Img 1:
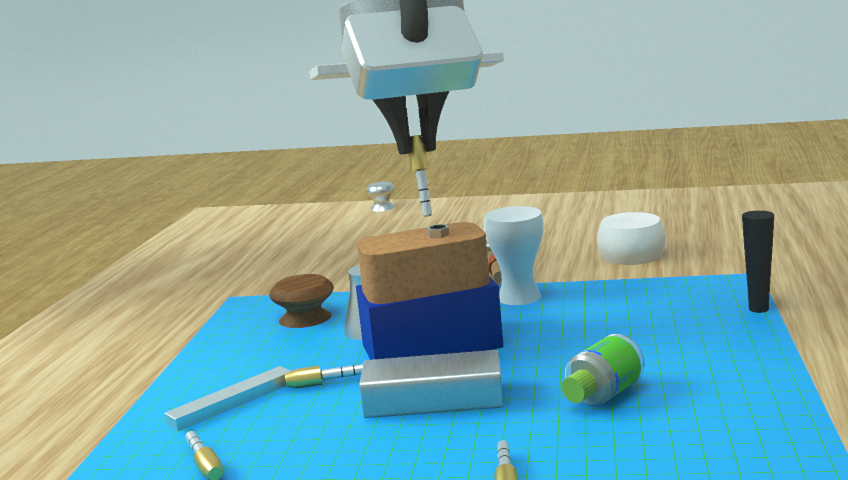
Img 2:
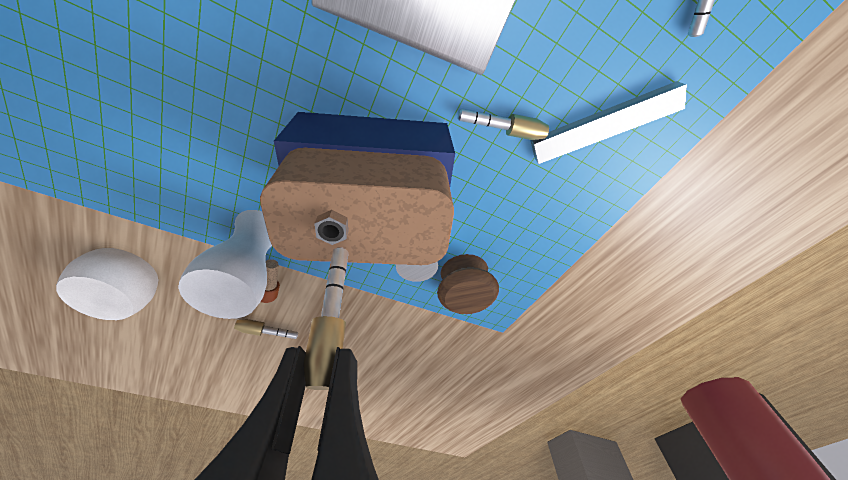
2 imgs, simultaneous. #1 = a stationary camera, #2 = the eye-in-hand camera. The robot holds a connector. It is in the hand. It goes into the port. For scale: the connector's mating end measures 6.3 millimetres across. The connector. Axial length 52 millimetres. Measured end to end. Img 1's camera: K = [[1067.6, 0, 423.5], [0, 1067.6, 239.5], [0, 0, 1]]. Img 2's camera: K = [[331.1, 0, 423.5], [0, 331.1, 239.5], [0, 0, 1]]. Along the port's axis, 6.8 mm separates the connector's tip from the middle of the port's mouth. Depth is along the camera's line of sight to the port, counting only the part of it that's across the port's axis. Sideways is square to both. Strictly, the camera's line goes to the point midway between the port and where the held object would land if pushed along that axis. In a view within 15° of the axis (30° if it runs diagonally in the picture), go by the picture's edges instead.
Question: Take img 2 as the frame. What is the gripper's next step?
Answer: Swing the connector's rear end 5° left and 18° to the near side, pivoting on its tip. Move the connector 5.8 mm left and 2.5 mm to the near side. Then push it straight in.
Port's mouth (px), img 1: [437, 227]
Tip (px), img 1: [427, 216]
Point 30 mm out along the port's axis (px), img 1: [433, 181]
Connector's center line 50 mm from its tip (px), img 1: [415, 138]
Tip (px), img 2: [340, 250]
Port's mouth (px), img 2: [330, 231]
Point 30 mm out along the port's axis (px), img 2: [314, 284]
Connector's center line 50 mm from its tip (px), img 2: [319, 382]
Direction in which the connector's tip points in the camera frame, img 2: [0.00, -0.83, 0.55]
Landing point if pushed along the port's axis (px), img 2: [343, 239]
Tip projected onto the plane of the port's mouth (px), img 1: [428, 226]
